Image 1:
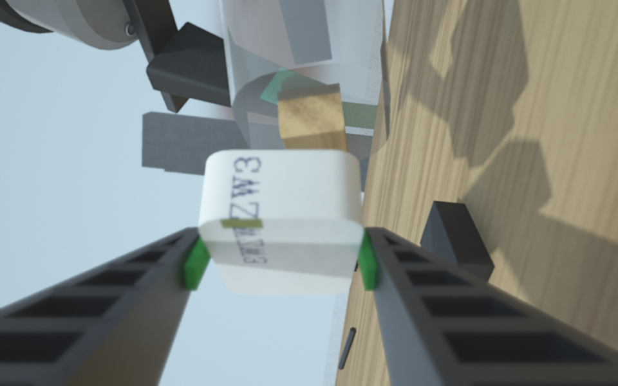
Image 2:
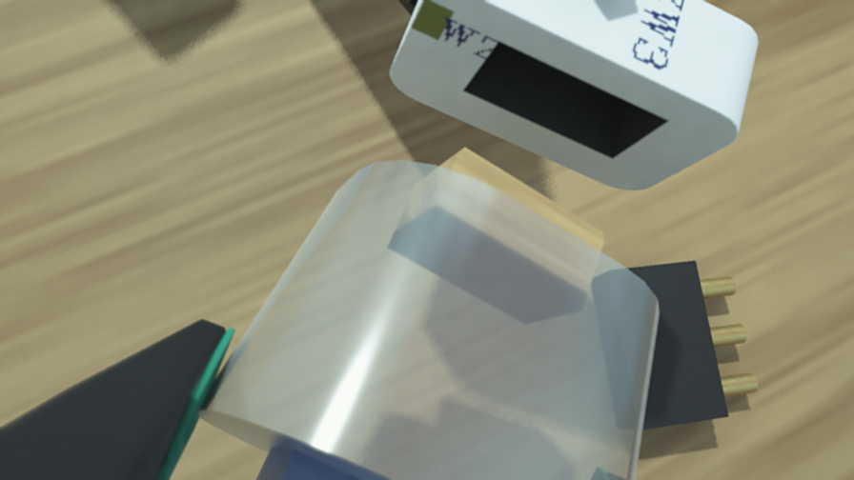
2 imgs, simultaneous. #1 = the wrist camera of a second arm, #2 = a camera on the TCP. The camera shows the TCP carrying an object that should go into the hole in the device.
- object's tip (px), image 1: (318, 159)
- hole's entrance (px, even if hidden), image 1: (281, 207)
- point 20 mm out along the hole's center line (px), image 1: (283, 143)
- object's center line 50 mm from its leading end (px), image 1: (306, 21)
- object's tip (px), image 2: (509, 204)
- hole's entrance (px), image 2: (560, 105)
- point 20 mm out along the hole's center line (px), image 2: (524, 219)
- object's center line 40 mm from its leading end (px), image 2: (418, 441)
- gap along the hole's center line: 15 mm
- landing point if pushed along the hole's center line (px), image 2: (534, 127)
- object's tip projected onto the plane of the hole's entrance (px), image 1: (319, 206)
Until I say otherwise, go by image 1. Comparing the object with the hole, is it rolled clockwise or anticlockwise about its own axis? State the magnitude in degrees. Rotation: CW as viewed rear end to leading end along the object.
clockwise, 8°
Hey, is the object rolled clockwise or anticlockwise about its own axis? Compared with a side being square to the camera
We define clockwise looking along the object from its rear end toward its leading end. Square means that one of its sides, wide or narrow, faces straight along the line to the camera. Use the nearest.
clockwise
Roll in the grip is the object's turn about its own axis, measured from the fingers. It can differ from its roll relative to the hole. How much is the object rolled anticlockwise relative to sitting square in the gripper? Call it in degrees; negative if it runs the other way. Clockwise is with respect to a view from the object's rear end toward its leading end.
-8
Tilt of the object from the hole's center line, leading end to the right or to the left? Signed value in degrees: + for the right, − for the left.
4
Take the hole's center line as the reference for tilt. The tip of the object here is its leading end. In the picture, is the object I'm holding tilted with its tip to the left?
No
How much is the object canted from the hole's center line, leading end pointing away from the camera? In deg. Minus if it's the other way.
4
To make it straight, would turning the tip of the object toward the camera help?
Yes
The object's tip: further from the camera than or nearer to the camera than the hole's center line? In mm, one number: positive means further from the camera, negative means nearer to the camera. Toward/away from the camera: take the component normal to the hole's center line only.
0
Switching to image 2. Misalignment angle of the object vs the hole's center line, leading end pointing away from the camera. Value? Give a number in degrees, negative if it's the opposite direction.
5
